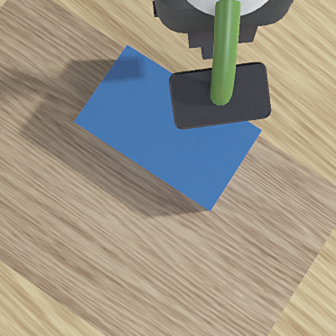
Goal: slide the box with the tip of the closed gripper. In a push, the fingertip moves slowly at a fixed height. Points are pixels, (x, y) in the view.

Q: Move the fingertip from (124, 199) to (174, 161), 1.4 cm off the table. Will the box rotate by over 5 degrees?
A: Yes
